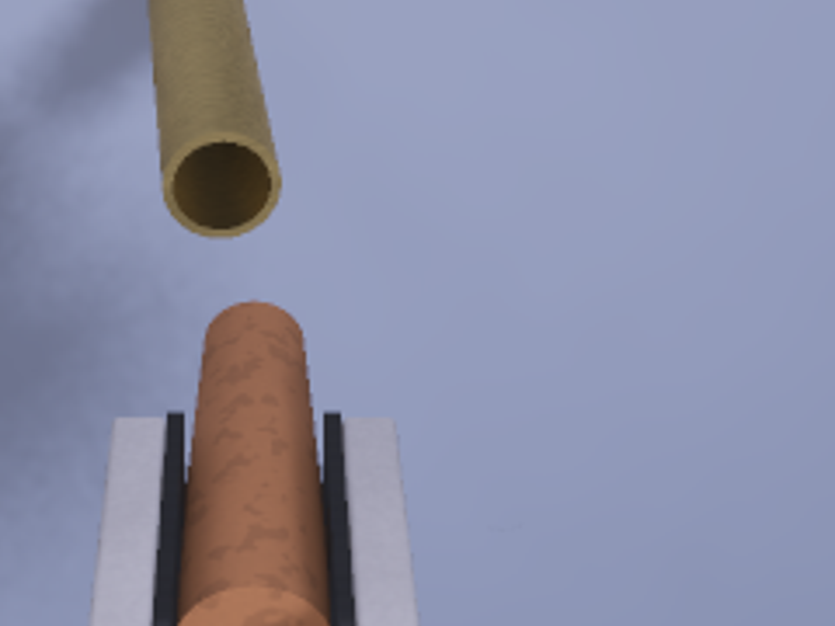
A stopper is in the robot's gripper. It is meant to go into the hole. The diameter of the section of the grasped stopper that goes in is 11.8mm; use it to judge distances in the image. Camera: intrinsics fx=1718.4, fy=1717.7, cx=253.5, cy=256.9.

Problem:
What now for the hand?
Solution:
Tilt the stopper's back end 5° right, pivoting on its leading end. Move the stopper 0.9 mm left and 5.7 mm away from the camera. Then guide it straight in.

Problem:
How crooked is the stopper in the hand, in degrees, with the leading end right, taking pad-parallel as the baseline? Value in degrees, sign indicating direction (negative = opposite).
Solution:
0
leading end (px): (253, 343)
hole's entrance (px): (221, 186)
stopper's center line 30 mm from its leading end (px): (253, 542)
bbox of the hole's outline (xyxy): [172, 141, 271, 229]
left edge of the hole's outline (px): (173, 193)
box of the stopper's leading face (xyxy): [204, 301, 303, 384]
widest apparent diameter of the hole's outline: 99 px
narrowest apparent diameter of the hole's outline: 87 px
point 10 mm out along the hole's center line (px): (227, 224)
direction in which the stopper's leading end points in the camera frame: [0.00, -0.52, 0.86]
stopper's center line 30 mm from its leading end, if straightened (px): (283, 534)
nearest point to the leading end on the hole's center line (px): (251, 391)
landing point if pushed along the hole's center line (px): (223, 144)
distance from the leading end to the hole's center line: 5.8 mm
